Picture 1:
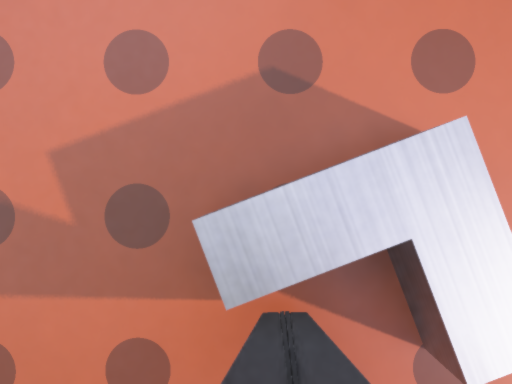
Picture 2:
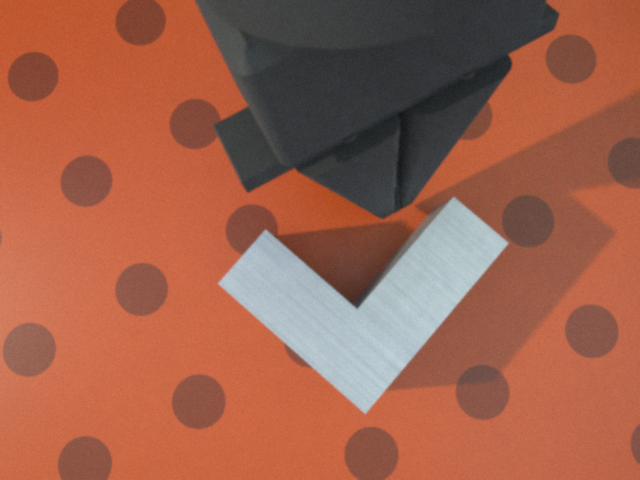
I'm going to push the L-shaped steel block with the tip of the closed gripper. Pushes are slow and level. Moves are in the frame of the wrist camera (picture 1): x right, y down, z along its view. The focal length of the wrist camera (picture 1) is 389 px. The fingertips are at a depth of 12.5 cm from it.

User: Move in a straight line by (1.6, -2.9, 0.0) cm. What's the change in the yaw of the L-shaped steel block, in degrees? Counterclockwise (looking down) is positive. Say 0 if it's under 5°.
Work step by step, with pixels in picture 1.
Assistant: The push goes from (284, 318) to (334, 229).
In picture 1, it goes mostly up.
The center of mass is at (379, 236). Projected to the push's height, it's at (374, 235).
The push's line passes left of the center of mass.
Pushing up, left of the center of mass, turns it clockwise.
Answer: -14
